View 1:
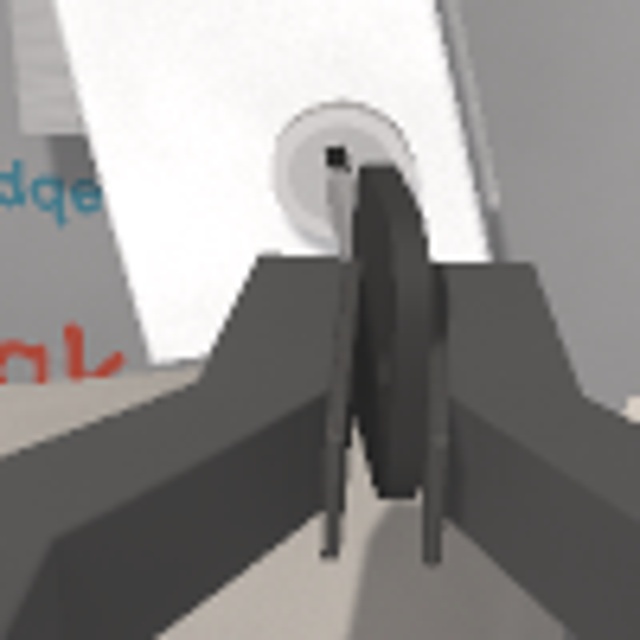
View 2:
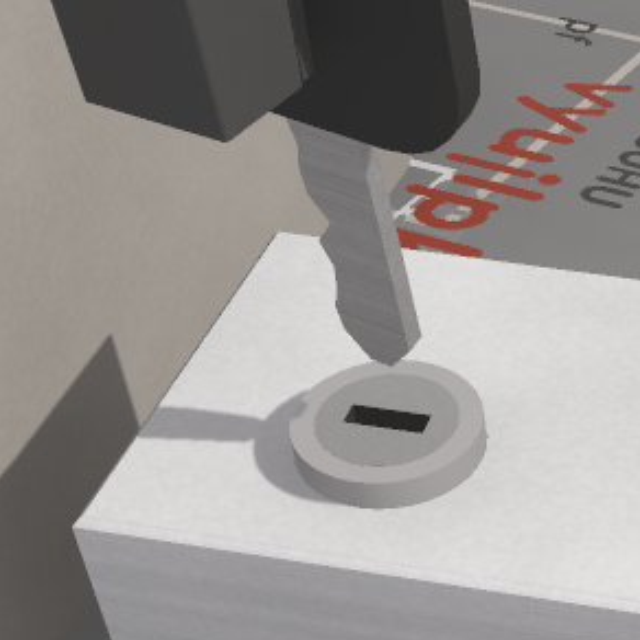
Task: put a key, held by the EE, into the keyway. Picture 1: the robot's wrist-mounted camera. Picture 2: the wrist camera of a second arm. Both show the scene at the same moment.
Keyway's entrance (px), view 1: (341, 175)
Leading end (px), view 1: (336, 189)
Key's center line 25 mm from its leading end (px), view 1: (364, 266)
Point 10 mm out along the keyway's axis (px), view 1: (336, 204)
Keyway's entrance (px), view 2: (387, 419)
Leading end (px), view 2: (387, 355)
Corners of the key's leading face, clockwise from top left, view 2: (383, 344), (403, 351), (391, 366), (371, 359)
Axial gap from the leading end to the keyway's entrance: 7 mm
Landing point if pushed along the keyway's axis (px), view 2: (397, 420)
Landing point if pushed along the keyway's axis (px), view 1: (339, 167)

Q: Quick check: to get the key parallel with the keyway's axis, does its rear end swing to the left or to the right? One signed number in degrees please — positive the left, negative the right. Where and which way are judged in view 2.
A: -4.0

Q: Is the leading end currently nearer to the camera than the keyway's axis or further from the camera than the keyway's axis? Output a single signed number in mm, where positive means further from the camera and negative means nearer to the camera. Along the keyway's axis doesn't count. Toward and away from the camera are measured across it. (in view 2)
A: 0

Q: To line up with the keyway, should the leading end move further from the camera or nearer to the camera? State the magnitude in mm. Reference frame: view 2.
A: 0 mm

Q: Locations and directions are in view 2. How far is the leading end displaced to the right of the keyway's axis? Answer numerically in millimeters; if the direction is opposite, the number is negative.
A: 1

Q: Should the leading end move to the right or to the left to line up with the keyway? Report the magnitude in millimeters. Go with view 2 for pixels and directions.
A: 1 mm left

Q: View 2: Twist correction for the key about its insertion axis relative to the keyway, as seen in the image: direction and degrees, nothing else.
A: counterclockwise 14.0°

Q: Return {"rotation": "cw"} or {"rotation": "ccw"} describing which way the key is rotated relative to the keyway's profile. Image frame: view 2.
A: {"rotation": "cw"}

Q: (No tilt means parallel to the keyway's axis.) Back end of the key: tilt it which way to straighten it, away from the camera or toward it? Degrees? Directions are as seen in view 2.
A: Away from the camera, 9.0°

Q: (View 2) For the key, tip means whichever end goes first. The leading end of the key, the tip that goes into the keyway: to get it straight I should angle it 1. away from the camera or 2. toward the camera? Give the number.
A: 2

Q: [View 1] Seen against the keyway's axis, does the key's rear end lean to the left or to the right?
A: Right
